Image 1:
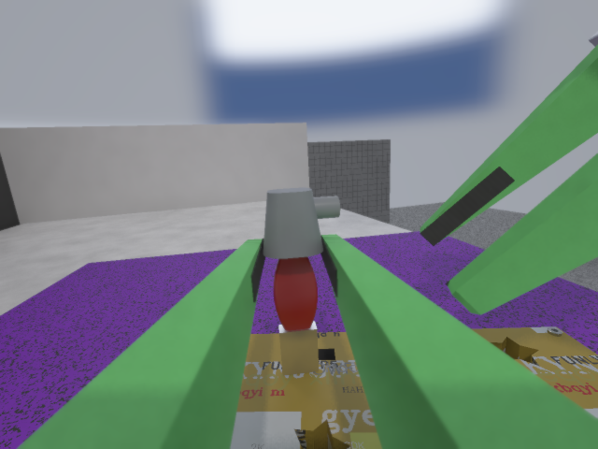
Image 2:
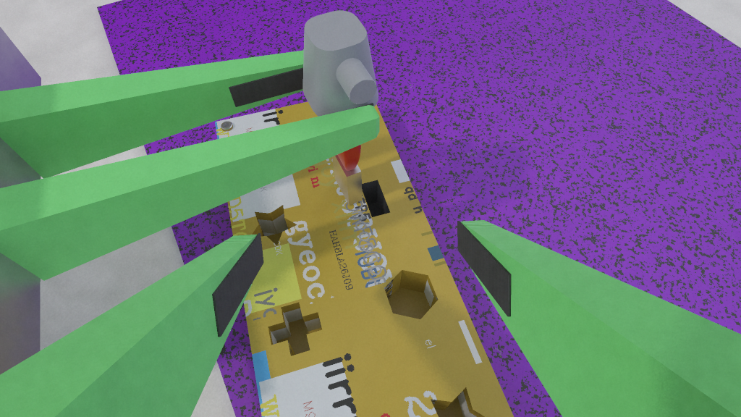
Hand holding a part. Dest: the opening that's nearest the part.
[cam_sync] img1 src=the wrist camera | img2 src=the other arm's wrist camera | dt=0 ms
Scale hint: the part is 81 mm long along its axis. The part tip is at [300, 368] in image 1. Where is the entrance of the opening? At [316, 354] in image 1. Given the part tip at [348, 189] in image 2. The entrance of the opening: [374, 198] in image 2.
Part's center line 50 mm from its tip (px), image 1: [293, 264]
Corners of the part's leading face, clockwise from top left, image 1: [282, 366], [315, 362], [318, 371], [283, 375]
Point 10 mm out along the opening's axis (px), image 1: [315, 336]
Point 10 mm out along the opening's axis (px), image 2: [374, 184]
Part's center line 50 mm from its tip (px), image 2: [341, 107]
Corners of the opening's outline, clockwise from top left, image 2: [360, 184], [377, 179], [390, 212], [371, 217]
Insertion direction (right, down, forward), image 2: [0.00, 0.54, 0.84]
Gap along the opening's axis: 0 mm
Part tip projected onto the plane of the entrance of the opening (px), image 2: [348, 190]
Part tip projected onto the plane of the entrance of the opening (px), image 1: [300, 369]

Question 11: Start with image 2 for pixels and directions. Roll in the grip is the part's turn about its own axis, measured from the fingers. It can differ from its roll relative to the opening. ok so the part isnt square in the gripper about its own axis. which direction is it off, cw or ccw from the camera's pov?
ccw

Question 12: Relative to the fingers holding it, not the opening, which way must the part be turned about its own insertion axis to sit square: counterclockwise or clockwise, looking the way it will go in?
Clockwise

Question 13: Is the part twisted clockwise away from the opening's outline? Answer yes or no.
No

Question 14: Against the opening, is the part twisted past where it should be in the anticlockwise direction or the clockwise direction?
anticlockwise

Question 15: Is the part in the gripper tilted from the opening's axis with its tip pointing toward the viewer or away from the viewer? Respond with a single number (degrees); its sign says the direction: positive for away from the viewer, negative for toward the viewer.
0

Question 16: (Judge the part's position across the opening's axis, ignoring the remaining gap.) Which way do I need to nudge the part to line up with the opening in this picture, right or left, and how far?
Right, 12 mm

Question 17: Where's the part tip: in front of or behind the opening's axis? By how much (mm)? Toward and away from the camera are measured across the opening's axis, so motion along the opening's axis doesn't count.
Behind, 5 mm

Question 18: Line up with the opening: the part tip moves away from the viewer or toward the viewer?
Toward

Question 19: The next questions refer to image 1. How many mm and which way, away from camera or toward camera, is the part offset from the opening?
10 mm toward the camera.

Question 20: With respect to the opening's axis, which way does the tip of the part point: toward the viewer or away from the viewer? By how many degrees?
0 degrees

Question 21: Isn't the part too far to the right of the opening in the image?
No

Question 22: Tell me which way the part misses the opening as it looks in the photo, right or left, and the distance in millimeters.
Left, 8 millimeters
